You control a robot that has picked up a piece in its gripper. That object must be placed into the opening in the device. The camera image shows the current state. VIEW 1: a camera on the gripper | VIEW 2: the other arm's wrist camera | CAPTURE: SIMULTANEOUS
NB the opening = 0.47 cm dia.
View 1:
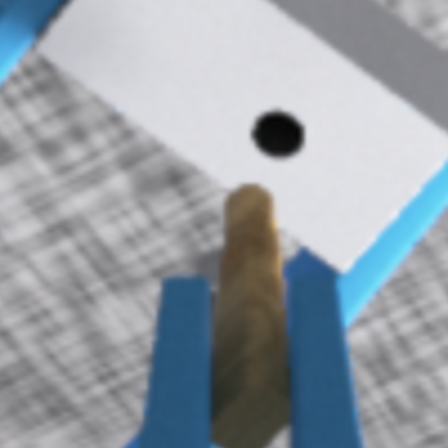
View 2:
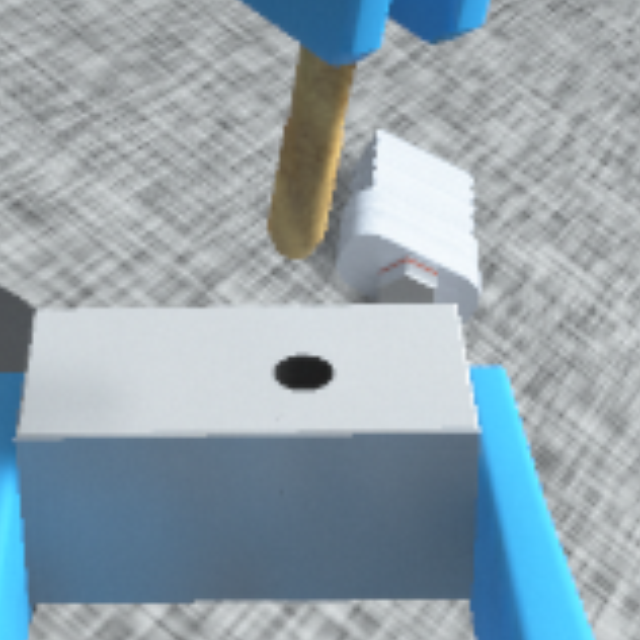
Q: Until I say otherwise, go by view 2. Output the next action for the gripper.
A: Swing the piece's tail end 9° to the left, pivoting on its tip. Shift the piece 0.8 mm to the right and 0.6 mm further from the camera. Then push it straight in.
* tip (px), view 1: [250, 195]
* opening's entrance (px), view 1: [278, 134]
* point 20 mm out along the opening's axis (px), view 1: [250, 247]
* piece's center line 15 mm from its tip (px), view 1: [250, 305]
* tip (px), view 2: [292, 249]
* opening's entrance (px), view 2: [303, 372]
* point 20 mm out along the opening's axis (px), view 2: [303, 144]
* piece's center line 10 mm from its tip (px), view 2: [313, 131]
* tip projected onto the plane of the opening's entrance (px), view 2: [292, 377]
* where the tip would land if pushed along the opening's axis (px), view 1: [266, 134]

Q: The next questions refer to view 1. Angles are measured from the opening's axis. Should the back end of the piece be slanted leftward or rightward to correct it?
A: It should be slanted leftward.

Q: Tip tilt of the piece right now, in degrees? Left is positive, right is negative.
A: +8°

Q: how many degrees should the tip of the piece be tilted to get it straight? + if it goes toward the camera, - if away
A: -4°

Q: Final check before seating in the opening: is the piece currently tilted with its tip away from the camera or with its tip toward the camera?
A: It is tilted with its tip 4° toward the camera.
